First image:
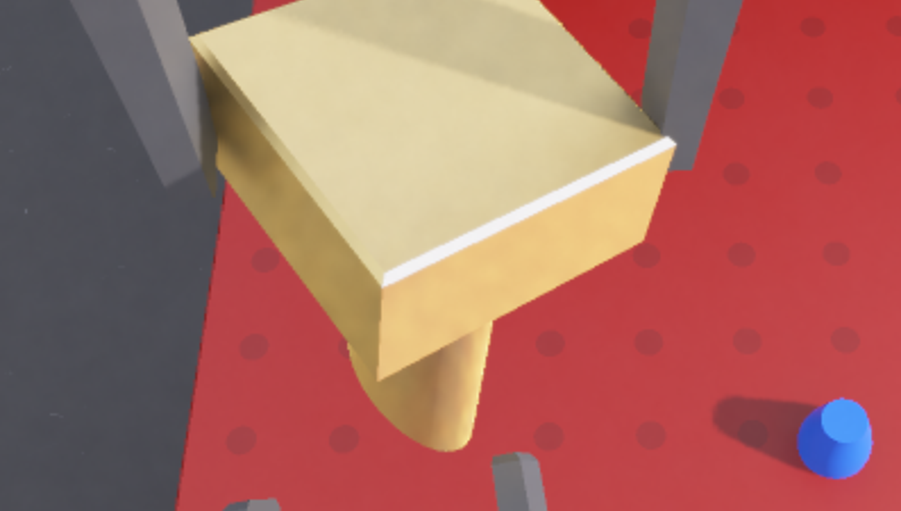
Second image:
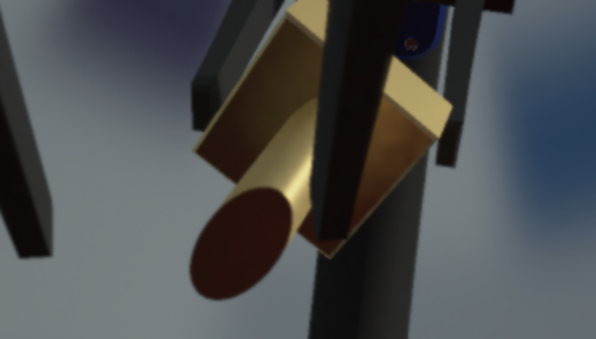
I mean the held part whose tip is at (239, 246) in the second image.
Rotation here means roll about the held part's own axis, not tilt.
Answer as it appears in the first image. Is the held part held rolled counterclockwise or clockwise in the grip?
counterclockwise
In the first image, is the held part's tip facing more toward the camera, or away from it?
away
